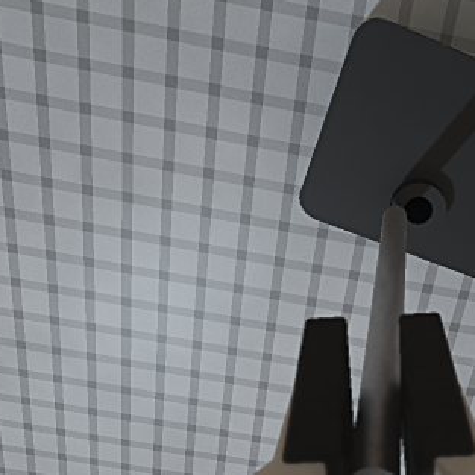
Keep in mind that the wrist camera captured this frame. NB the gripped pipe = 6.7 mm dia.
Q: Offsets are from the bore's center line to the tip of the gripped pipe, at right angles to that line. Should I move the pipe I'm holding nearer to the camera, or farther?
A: I should move it farther.
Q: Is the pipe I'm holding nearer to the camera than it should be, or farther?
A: It's nearer than it should be.
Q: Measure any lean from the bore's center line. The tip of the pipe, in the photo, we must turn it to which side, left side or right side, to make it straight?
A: left
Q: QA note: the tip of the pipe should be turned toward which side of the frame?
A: Left
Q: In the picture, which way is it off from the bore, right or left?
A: left
